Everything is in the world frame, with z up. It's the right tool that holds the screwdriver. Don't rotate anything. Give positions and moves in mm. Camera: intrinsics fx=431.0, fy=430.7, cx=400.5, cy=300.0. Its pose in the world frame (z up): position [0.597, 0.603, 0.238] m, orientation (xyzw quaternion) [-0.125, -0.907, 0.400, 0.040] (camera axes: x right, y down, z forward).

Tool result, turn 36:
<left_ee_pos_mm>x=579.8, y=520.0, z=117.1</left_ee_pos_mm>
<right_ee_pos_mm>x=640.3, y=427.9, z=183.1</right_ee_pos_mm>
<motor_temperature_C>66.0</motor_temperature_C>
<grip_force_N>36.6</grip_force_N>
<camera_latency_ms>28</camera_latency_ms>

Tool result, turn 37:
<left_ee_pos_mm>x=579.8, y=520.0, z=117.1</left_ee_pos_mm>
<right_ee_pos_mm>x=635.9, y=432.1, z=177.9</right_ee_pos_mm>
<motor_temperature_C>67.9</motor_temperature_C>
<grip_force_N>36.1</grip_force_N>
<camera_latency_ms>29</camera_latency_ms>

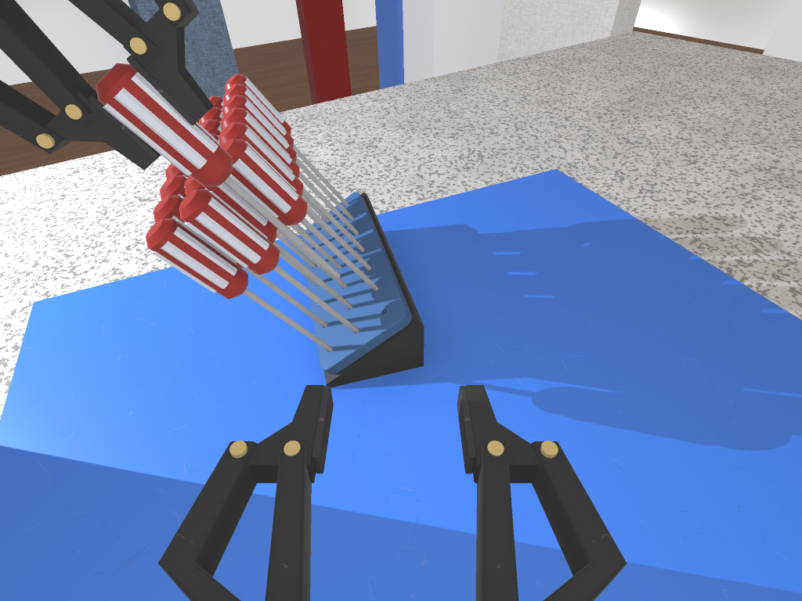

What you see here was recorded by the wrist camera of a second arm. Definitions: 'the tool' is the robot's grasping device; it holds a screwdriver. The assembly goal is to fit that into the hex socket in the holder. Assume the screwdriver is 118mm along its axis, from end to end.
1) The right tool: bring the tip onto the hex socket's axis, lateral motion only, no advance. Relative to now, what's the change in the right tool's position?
x=-0.5, y=-4.6, z=0.3
